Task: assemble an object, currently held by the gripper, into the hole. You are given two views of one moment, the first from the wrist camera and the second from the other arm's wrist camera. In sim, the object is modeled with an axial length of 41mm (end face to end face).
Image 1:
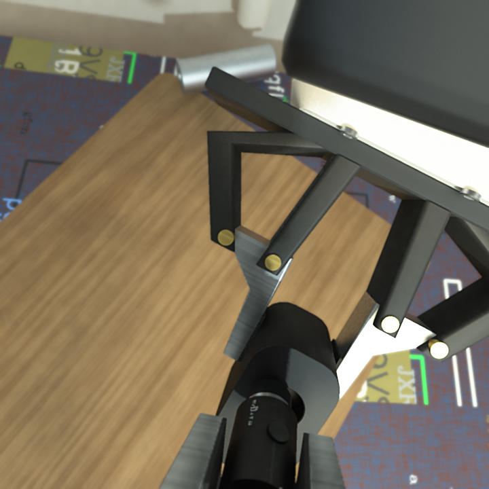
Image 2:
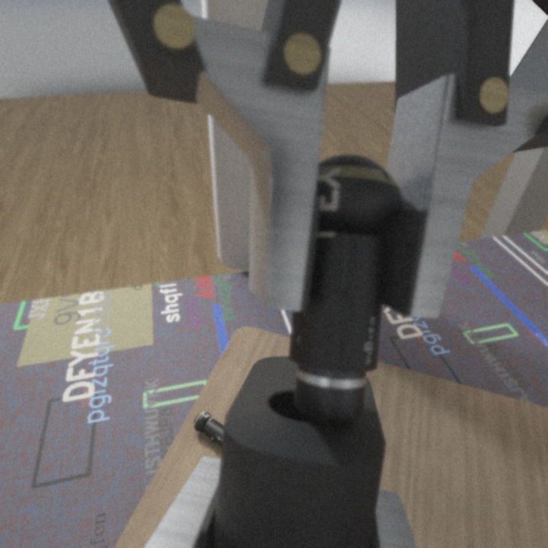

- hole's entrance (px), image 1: (281, 407)
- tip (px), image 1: (269, 396)
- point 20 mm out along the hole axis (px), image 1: (277, 468)
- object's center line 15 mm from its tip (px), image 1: (262, 445)
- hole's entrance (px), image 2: (301, 404)
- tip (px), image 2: (328, 408)
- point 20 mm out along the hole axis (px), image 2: (316, 291)
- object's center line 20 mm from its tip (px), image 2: (338, 289)
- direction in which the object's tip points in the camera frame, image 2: [-0.08, 1.00, 0.00]
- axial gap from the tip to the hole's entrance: 0.9 mm
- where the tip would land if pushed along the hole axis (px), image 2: (327, 413)
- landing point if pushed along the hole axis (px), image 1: (269, 394)
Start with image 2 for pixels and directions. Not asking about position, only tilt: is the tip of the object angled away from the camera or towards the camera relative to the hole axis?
towards
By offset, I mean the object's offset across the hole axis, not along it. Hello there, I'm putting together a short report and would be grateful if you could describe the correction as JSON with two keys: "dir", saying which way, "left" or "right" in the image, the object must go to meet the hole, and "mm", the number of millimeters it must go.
{"dir": "left", "mm": 4.5}
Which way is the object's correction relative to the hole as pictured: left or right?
Left
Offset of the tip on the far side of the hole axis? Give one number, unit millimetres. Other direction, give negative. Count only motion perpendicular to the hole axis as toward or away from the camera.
-1.7
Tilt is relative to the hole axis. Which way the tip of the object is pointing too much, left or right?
It points too much to the right.
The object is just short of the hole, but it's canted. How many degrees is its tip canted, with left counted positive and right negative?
-3°
